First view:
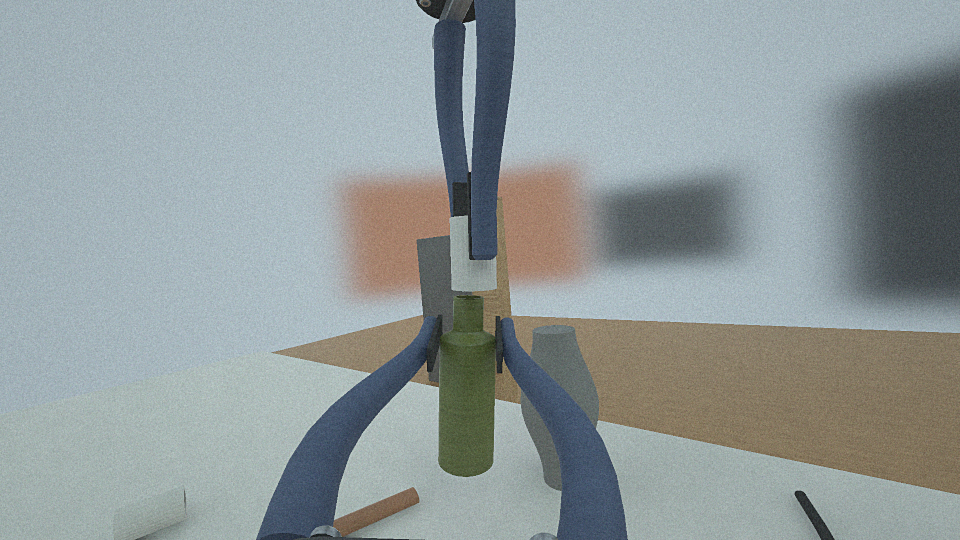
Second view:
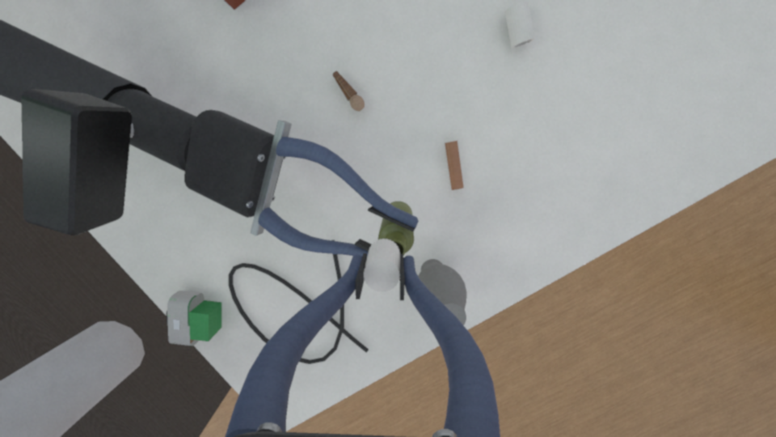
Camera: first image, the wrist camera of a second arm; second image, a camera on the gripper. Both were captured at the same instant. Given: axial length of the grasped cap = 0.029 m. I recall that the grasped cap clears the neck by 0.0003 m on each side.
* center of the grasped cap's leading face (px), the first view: (474, 288)
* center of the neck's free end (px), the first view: (468, 296)
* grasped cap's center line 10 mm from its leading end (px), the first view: (473, 264)
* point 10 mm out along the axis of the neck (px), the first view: (469, 273)
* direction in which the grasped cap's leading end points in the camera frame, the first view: [0.03, 1.00, 0.05]
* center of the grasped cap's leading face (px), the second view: (384, 253)
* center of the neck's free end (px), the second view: (395, 250)
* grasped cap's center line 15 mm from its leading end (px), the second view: (382, 263)
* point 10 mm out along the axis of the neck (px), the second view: (394, 257)
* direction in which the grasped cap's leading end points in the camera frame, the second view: [0.03, -0.28, 0.96]
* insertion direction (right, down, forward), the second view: [0.06, -0.31, 0.95]
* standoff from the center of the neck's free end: 4.3 mm
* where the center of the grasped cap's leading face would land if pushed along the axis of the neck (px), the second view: (384, 250)
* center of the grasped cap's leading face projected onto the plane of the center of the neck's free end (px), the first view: (474, 299)
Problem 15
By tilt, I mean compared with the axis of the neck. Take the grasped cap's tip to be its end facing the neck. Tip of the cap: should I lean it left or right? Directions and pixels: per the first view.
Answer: Left.
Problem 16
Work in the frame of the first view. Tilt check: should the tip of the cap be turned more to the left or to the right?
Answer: left
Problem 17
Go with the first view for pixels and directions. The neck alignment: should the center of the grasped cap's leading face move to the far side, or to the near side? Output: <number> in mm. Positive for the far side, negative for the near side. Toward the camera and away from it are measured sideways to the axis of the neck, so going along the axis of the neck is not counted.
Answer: 5.9
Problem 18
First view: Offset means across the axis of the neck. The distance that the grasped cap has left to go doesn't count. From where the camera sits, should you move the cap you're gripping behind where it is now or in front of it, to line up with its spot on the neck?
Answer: Behind
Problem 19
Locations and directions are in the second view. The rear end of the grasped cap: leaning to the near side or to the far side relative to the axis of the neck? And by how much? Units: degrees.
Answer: 2° to the near side
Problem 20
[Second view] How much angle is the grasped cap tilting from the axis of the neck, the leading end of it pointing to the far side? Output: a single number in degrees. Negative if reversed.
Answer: 2
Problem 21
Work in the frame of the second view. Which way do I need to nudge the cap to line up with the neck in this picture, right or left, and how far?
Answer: Right, 6.3 mm
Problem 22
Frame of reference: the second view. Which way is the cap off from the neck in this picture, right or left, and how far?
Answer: Left, 6.3 mm
